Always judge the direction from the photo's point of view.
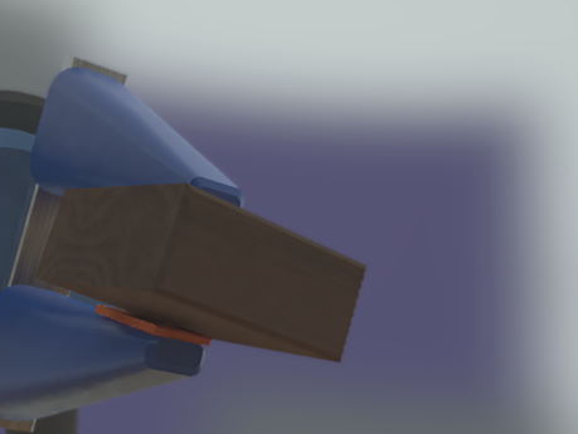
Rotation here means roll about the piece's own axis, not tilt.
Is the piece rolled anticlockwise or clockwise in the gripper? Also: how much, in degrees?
6° clockwise
